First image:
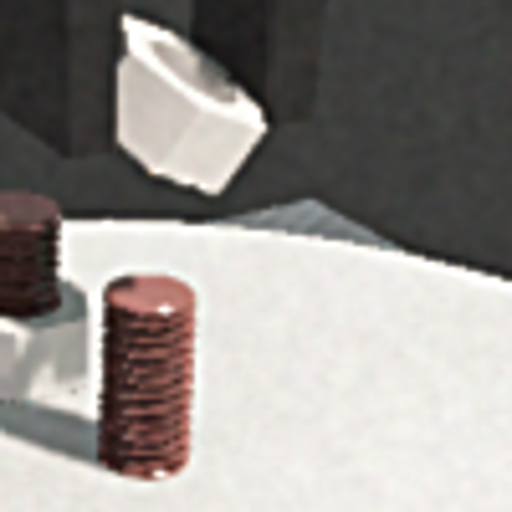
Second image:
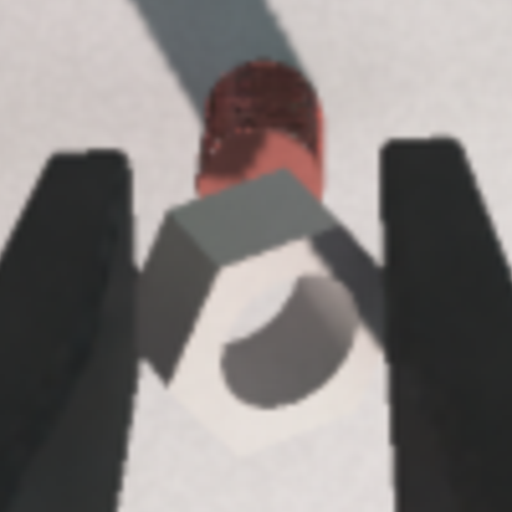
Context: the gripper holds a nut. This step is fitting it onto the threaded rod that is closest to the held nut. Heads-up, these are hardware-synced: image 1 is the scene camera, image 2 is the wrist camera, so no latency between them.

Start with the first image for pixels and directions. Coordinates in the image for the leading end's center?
(146,138)
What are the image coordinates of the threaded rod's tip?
(150,290)
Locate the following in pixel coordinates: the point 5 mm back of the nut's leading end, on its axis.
(180,90)
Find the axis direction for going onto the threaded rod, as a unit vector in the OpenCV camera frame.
[0.01, 0.95, 0.30]
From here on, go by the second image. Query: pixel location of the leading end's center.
(233,279)
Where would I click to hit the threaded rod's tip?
(259,190)
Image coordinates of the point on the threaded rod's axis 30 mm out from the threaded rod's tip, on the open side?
(248,375)
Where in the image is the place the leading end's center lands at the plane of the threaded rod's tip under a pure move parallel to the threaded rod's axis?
(239,200)
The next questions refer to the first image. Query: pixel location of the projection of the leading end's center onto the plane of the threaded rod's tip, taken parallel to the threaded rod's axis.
(140,295)
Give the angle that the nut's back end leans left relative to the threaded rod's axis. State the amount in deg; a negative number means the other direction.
-32
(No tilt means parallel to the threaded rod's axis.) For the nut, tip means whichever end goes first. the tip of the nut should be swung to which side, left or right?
right
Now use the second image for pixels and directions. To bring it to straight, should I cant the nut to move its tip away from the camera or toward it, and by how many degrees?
Tip away from the camera, 13°
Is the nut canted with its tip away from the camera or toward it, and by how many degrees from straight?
Tip toward the camera, 13°
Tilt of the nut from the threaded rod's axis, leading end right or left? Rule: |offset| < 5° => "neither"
Left
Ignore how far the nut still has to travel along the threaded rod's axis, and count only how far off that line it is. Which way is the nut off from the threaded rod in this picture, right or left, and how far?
Left, 1.2 mm
